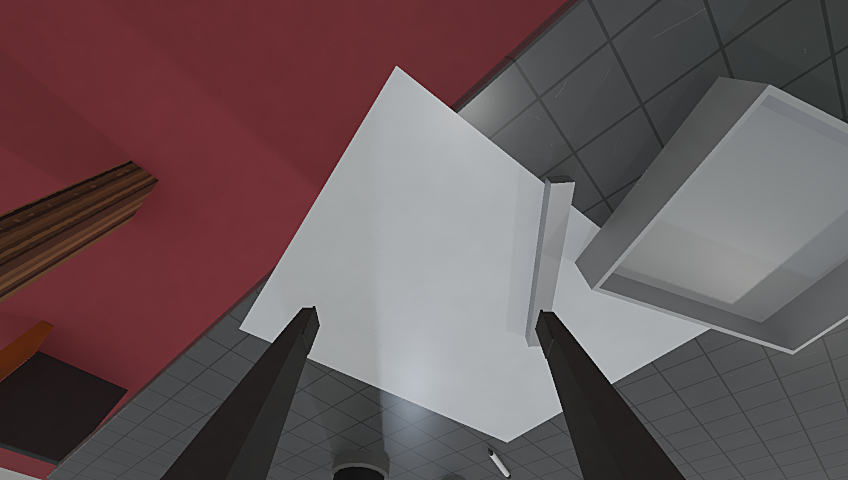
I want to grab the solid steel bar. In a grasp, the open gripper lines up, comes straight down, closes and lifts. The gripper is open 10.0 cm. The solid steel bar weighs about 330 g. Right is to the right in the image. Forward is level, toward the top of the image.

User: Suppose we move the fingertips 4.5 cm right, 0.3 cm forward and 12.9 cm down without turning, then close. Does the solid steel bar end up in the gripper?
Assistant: No.
